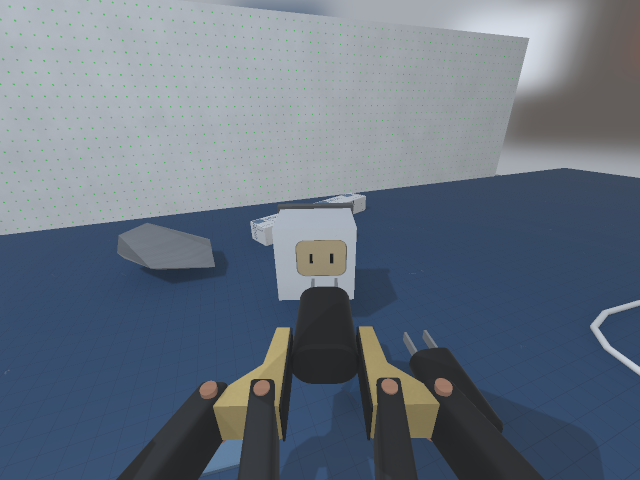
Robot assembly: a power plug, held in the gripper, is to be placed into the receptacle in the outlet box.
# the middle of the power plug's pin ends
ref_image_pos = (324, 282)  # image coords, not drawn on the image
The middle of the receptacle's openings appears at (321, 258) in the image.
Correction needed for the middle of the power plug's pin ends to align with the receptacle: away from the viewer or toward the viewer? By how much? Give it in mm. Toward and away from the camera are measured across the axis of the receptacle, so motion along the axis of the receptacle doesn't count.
4.7 mm toward
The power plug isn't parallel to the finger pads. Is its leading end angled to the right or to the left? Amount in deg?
0.6° right
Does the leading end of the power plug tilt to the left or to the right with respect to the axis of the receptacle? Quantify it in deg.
0.6° right
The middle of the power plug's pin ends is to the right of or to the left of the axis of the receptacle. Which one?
right
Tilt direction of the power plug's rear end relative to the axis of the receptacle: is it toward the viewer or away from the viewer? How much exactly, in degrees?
4.3° toward
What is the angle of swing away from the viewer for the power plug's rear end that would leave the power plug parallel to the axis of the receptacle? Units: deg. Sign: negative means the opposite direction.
4.3
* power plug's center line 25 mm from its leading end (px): (324, 309)
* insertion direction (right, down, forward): [0.00, -0.42, 0.91]
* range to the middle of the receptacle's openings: 16.5 cm
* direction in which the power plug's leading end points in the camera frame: [0.01, -0.35, 0.94]
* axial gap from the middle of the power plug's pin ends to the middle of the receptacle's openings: 19.5 mm
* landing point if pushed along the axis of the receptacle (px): (324, 265)
